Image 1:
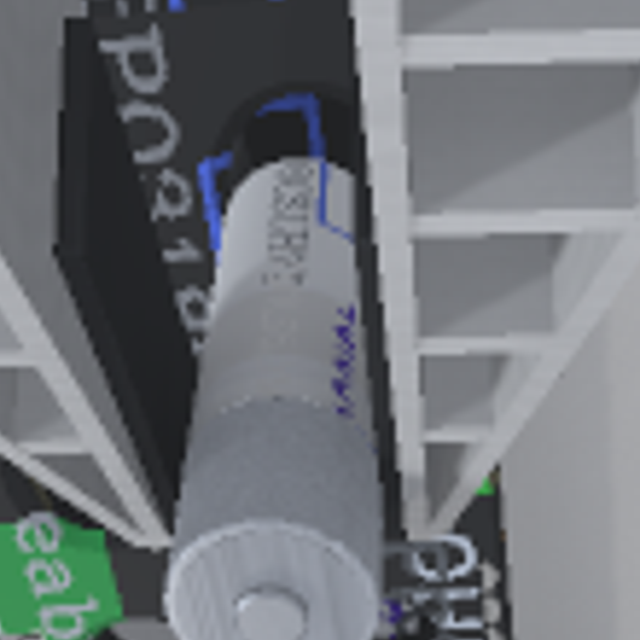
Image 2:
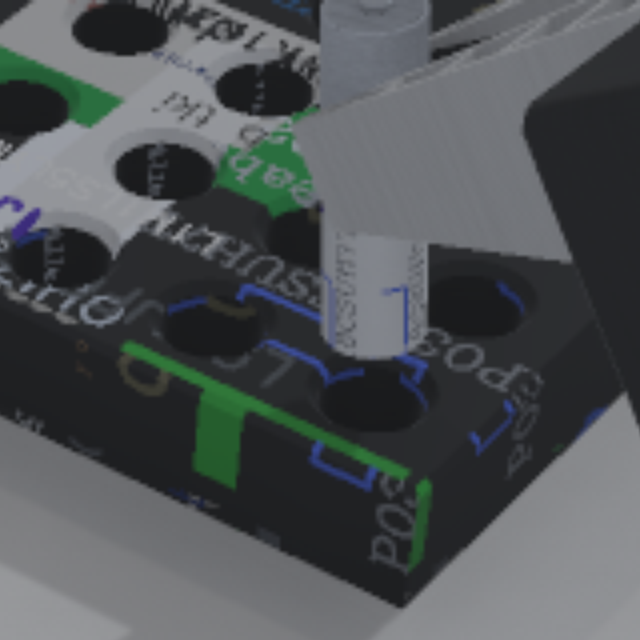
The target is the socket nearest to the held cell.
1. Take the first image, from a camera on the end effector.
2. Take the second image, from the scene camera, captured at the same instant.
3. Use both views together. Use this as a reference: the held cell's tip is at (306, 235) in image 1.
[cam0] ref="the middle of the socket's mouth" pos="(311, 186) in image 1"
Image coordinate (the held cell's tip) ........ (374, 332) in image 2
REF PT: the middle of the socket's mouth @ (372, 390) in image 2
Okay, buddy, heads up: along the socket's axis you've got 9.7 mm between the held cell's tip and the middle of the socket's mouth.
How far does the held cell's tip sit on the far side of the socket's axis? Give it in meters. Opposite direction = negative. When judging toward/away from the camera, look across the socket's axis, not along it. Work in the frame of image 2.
0.000

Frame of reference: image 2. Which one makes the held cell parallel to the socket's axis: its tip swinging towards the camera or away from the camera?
away

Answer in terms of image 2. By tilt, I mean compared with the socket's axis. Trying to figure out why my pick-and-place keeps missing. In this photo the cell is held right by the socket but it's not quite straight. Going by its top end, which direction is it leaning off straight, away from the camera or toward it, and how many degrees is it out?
Away from the camera, 4°

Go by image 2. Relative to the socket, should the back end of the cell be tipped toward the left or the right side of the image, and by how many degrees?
Toward the right side, 6 degrees
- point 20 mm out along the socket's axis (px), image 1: (298, 272)
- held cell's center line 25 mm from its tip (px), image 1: (291, 397)
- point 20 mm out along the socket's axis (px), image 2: (387, 274)
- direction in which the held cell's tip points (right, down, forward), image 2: [0.09, 0.74, 0.66]
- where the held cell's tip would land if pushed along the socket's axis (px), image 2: (367, 388)
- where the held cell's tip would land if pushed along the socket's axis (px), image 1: (311, 196)
